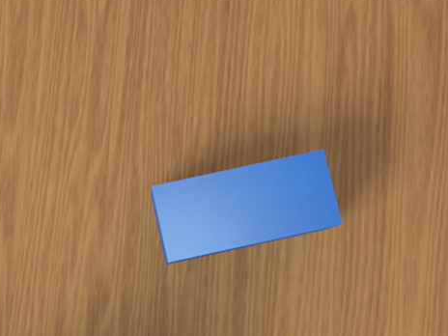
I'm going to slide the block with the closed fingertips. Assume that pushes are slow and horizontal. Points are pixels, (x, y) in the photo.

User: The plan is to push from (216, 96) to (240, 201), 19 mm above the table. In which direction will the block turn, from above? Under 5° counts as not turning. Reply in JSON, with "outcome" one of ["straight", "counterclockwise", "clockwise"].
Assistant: {"outcome": "straight"}
